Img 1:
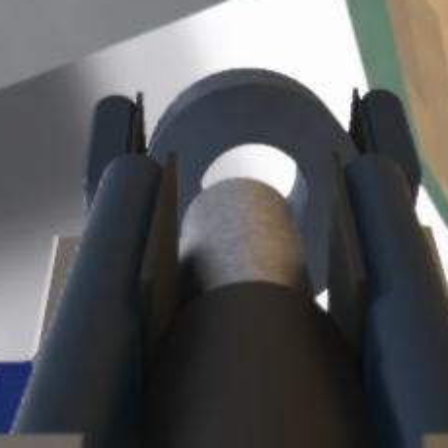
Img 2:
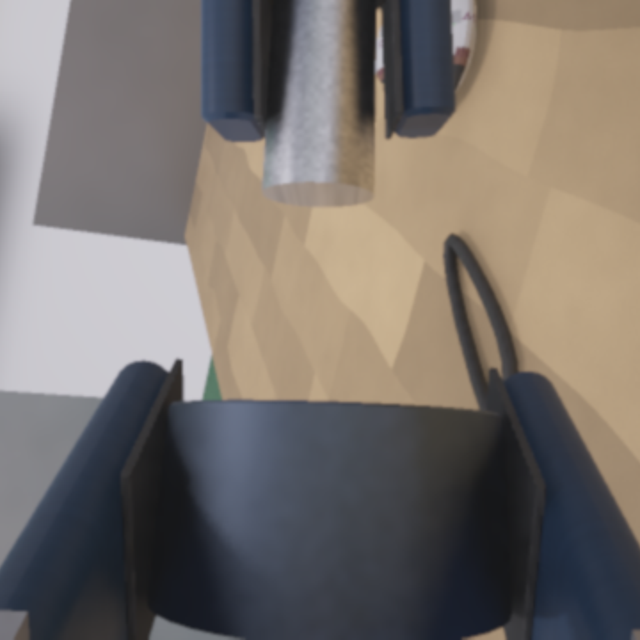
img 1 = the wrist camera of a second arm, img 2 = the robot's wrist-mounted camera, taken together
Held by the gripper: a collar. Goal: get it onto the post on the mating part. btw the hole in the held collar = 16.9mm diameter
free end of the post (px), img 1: (239, 234)
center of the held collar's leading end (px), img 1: (253, 200)
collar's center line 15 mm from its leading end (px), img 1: (248, 174)
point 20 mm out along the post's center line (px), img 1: (235, 174)
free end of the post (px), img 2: (318, 195)
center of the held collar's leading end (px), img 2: (335, 410)
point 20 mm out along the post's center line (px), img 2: (312, 359)
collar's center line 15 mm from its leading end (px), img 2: (330, 565)
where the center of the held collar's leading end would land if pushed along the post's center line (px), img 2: (341, 184)
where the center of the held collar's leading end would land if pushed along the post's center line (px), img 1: (264, 282)

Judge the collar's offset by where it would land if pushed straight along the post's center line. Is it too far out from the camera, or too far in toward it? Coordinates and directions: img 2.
Too far in toward the camera, 6.1 mm.

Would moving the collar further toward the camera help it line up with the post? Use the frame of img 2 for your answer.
No

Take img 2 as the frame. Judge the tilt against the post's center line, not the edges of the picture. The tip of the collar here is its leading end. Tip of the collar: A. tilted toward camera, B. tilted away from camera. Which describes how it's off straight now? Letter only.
B

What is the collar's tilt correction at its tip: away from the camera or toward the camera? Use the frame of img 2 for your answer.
The tip needs 5° toward the camera.

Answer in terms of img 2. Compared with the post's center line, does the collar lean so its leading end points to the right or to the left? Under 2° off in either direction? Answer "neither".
neither

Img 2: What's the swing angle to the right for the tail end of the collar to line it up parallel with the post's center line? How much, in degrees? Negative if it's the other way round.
0

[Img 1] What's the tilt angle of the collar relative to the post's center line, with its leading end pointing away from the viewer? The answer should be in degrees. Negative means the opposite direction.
-5

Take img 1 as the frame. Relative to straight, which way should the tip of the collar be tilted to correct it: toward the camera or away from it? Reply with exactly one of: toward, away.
away
